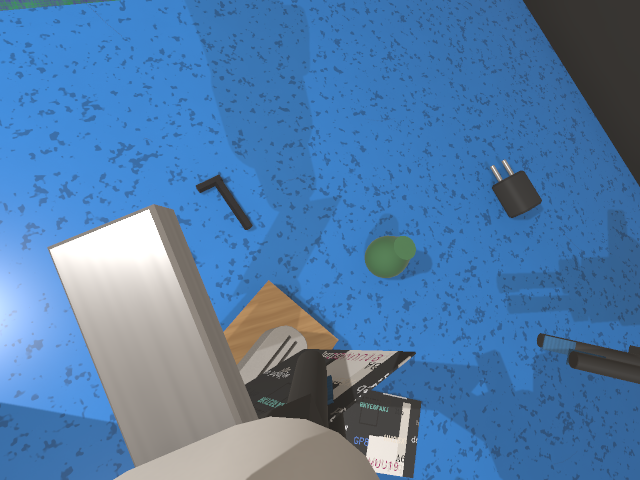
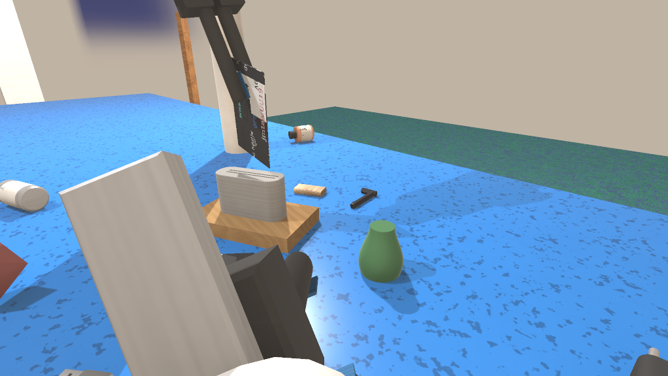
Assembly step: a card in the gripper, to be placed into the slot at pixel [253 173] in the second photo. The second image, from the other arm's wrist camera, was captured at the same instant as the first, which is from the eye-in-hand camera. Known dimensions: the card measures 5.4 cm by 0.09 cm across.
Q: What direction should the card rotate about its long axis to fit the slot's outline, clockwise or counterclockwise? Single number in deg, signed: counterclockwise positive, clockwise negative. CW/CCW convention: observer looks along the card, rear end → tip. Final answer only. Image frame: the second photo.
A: 25
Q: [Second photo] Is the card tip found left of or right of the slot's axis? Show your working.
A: Tip at (253, 156), slot at (253, 173)
Gap along the axis ≈ 16.6 mm
Pushed straight in, it lands at (255, 172)
Its miss has a component of 1.9 px right
Scale that way ≈ 1.06 px/mm
Offset = 1.9 / 1.06 = 1.8 mm
=> right
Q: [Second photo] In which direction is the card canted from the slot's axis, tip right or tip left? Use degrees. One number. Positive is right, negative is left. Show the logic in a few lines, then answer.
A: Tip at (253, 156)
50 mm back along its center line: (248, 106)
If it were straight, that would be at (248, 102)
The difference has a component of 0.3 px right
At about 1.17 px/mm, that's 0.3 / 1.17 = 0.3 mm
Its rear end leans asin(0.3 / 50) = 0° that way
=> 0
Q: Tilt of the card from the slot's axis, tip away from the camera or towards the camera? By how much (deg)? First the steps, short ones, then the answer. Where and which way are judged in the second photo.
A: If it were straight, the card would be seen about 74° from end-on
It's seen about 59° from end-on
Its rear end leans 74 - 59 = 15° towards the camera, so its tip points away from the camera
=> 15 degrees away
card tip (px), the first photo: (262, 374)
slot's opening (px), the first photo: (259, 375)
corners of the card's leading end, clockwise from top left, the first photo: (216, 401), (301, 350), (302, 351), (216, 403)
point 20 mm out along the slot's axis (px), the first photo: (264, 378)
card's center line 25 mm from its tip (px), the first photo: (283, 378)
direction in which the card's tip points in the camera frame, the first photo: [-0.54, 0.24, 0.81]
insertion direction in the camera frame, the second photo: [0.01, 0.93, 0.38]
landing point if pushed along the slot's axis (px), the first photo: (258, 372)
